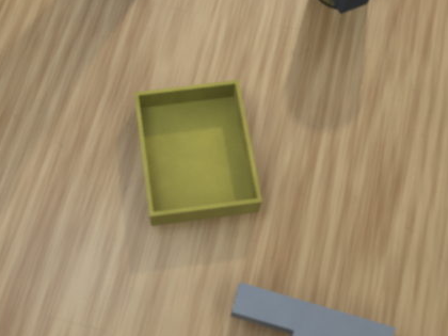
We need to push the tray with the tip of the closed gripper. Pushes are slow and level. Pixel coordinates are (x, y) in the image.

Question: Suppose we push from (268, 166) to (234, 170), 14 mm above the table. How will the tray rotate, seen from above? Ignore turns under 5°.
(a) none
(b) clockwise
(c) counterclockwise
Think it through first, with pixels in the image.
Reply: In the image, it goes mostly left.
The center of mass is at (195, 153).
The push's line passes below the center of mass.
Pushing left, below the center of mass, turns it clockwise.
Answer: b
